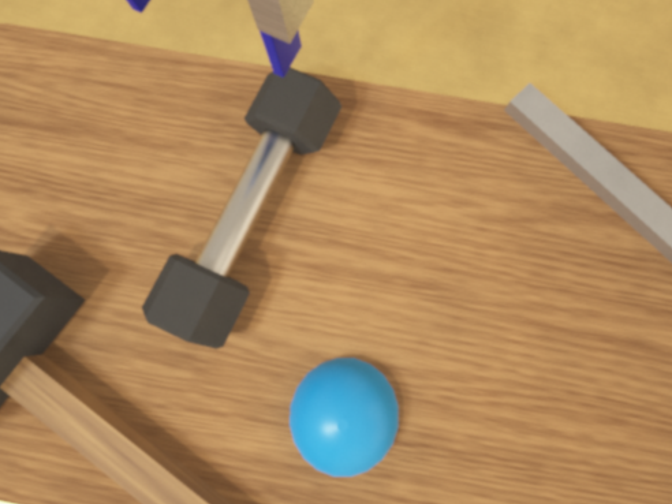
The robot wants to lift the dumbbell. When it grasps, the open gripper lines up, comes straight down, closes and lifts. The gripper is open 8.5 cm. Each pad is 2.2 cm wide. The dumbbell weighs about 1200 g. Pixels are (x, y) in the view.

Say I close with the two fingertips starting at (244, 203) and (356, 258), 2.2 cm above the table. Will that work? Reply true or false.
false
